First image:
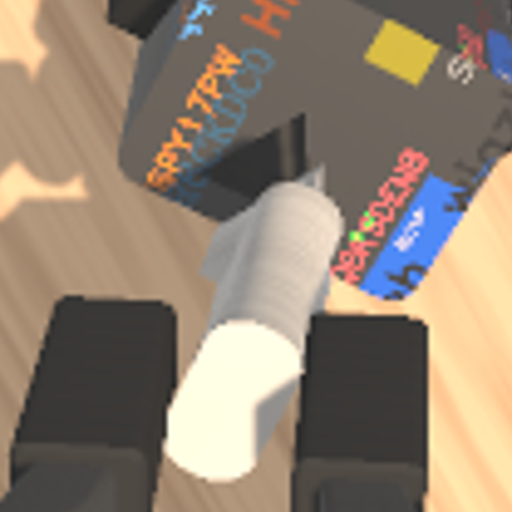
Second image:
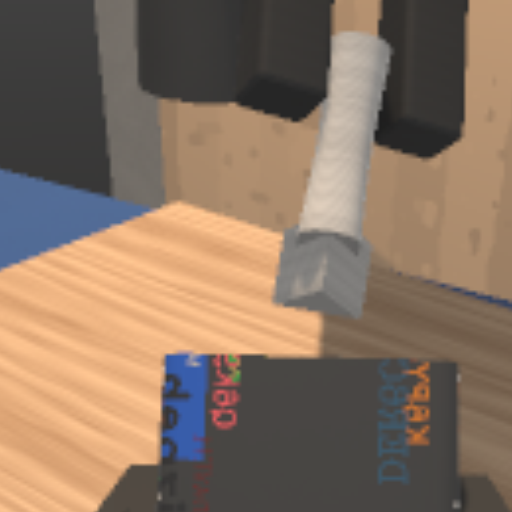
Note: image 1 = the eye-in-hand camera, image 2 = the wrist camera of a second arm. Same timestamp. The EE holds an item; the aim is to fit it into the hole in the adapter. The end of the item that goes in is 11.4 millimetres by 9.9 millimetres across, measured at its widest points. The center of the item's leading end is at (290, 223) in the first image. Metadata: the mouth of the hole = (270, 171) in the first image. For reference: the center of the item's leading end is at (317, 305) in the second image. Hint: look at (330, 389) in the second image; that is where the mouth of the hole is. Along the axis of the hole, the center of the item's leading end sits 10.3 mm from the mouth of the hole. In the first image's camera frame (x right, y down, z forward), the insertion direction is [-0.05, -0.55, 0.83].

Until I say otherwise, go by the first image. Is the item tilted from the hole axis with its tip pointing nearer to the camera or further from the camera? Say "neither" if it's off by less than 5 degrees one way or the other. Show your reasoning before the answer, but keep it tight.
If it were straight, the item would be seen about 28° from end-on
It's seen about 26° from end-on
Its rear end leans 28 - 26 = 2° nearer to the camera, so its tip points further from the camera
So: neither
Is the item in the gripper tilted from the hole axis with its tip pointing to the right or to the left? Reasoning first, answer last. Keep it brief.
Tip at (290, 223)
30 mm back along its center line: (235, 388)
If it were straight, that would be at (283, 406)
The difference has a component of 49.1 px to the left
At about 13.09 px/mm, that's 49.1 / 13.09 = 3.8 mm
Its rear end leans asin(3.8 / 30) = 7° that way, so its tip points to the right
So: right
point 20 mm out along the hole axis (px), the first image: (263, 277)
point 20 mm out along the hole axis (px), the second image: (334, 232)
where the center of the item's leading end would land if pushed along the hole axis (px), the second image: (315, 387)
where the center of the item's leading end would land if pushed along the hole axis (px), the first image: (292, 171)
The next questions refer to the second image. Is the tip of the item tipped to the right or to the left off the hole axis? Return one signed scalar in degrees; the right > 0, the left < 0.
-8
